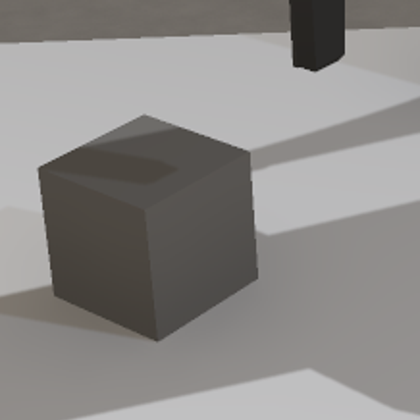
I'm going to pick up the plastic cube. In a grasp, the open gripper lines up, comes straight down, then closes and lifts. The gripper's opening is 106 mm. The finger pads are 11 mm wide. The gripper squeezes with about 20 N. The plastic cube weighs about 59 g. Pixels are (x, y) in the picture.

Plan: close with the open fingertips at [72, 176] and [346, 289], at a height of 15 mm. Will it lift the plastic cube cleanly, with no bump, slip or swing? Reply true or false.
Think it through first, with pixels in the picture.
Way in: clear.
The fingers overlap it by 25 mm from their tips.
Width at the pads: 40 mm
Once gripped, the pads press on it head-on.
Weight: about 59 g
Center of mass: [150, 224], 12 mm horizontally from the middle of where it's gripped
The pads can hold that.
Answer: true
